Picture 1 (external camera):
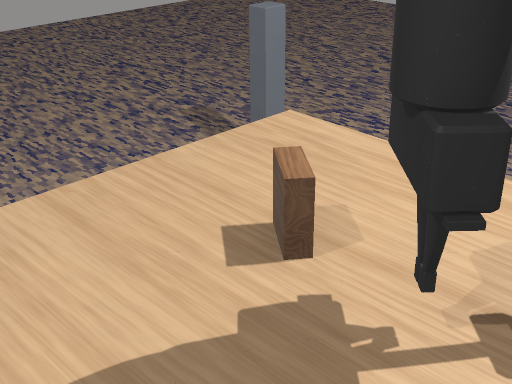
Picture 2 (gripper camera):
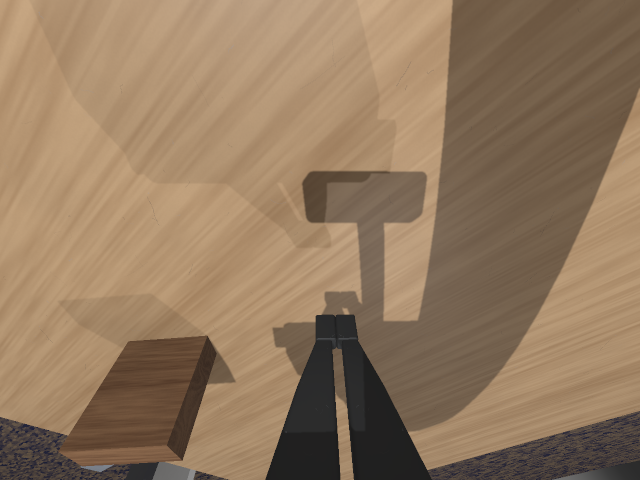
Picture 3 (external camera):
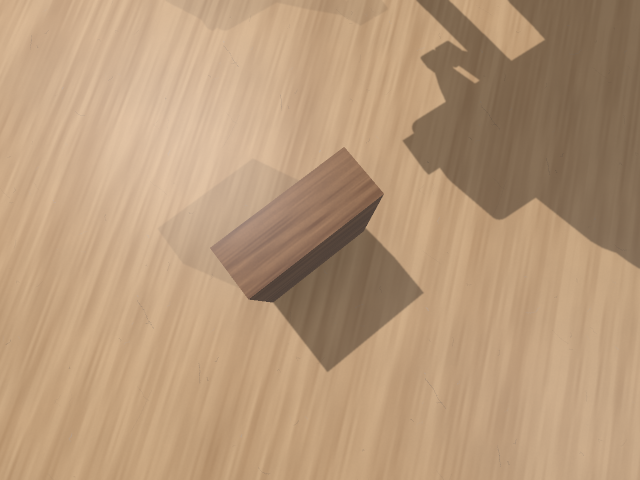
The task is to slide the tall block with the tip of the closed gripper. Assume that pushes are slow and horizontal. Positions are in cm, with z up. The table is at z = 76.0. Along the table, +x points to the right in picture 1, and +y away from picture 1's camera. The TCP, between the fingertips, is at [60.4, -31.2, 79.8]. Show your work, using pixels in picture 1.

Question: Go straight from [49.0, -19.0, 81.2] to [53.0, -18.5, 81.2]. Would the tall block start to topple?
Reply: Center of mass: [292, 201]
Path: [255, 187] to [302, 184]
The push is 5.2 cm up, and the edge of the base is 1.2 cm past the center of mass.
Tipping takes table friction over about 0.2, and most tables have more.
Answer: Yes.
